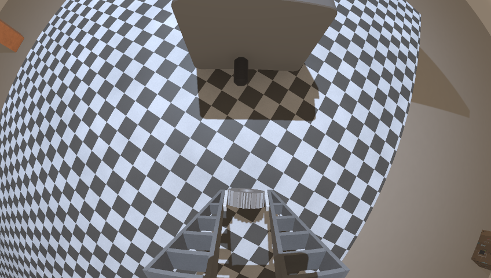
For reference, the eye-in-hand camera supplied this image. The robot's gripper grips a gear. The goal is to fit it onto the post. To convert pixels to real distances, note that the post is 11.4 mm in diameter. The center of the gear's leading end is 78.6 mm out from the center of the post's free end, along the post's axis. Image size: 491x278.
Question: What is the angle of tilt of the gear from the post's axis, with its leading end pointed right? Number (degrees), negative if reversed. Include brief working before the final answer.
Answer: Leading end at (246, 190)
10 mm back along its center line: (245, 204)
If it were straight, that would be at (246, 204)
The difference has a component of 1.0 px left
At about 1.39 px/mm, that's 1.0 / 1.39 = 0.7 mm
Its tail end leans asin(0.7 / 10) = 4° that way, so its leading end points right
Answer: 4
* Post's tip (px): (241, 84)
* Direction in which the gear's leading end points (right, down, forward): [0.07, -0.99, 0.12]
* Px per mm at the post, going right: 1.3
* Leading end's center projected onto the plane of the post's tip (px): (246, 85)
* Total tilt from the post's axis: 4°
